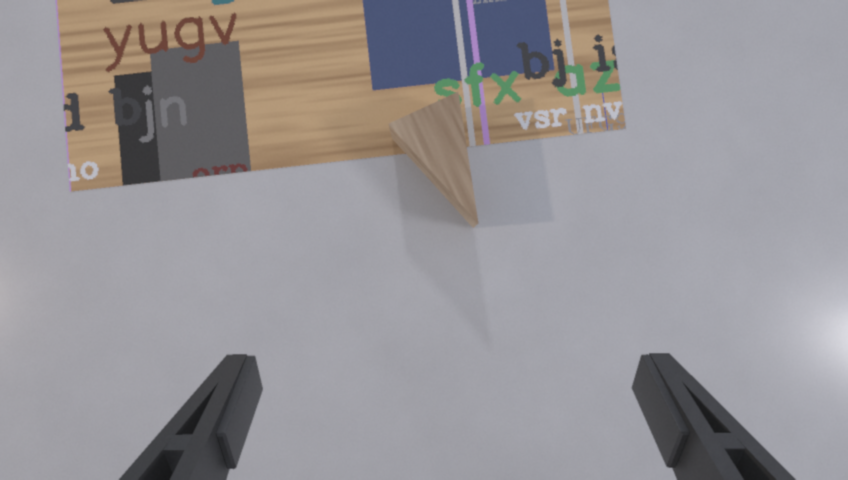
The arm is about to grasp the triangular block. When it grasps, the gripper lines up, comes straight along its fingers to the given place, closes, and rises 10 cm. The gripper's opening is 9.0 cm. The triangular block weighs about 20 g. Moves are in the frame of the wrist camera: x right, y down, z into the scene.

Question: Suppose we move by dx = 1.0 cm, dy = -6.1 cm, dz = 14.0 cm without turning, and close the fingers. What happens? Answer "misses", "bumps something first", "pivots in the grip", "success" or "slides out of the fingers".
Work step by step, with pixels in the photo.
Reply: Open fingertips: (365, 182) and (542, 182)
Their height above the table: 1.5 cm
Way in: clear.
The fingers overlap it by 1.9 cm from their tips.
Width at the pads: 2.1 cm
Once gripped, the pads press on it about 15° from head-on.
Weight: about 20 g
Center of mass: (440, 152)
The pads can hold that.
Answer: success

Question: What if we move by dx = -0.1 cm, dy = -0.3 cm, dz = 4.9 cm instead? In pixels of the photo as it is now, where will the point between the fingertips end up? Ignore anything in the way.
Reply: (439, 326)

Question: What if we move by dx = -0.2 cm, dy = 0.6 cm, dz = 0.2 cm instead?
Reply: (438, 395)

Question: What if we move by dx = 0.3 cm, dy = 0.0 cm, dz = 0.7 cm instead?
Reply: (456, 364)

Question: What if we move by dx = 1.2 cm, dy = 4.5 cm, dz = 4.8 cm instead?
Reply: (477, 470)

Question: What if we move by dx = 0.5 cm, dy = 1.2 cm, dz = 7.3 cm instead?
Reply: (451, 354)

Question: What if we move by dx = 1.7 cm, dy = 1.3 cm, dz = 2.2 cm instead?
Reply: (503, 397)

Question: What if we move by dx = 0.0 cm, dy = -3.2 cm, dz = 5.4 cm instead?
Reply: (440, 237)
